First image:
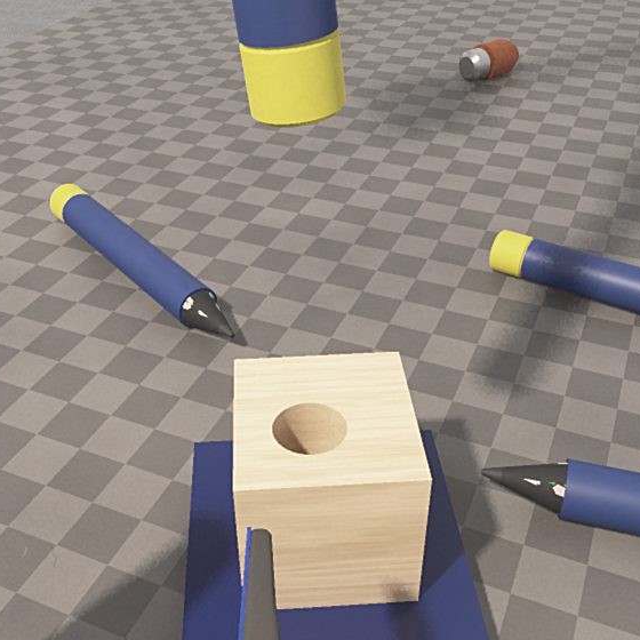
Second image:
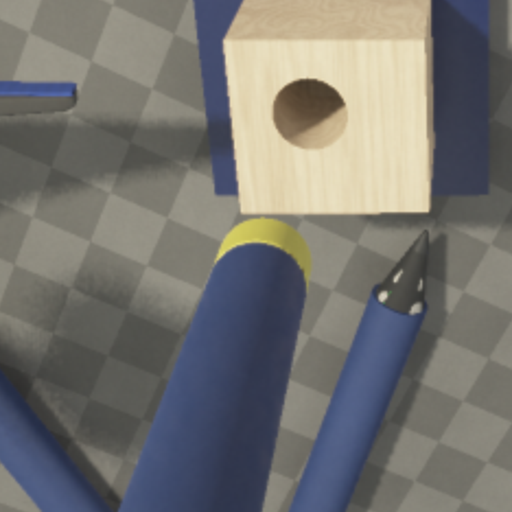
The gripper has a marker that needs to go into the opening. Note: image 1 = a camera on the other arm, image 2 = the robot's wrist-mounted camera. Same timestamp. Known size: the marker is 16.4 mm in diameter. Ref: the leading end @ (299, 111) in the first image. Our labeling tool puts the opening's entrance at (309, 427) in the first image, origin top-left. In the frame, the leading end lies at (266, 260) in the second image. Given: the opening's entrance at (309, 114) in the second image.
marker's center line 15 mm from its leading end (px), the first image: (286, 21)
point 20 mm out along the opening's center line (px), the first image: (308, 358)
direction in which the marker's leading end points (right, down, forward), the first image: [0.13, 0.82, 0.56]
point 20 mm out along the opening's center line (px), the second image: (300, 149)
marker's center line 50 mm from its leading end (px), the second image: (230, 380)
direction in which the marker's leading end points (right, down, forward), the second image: [-0.04, -0.41, 0.91]
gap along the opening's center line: 73.9 mm
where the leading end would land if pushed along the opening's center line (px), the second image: (309, 109)
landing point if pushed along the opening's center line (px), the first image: (304, 427)
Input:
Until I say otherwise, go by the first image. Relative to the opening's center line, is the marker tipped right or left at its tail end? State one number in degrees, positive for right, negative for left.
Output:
-7
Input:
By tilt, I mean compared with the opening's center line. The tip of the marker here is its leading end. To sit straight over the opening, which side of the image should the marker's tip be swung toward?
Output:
Left
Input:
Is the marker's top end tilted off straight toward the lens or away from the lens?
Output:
Away from the lens, 2 degrees.
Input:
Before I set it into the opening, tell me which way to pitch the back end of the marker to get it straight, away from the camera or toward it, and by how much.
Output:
Toward the camera by 2°
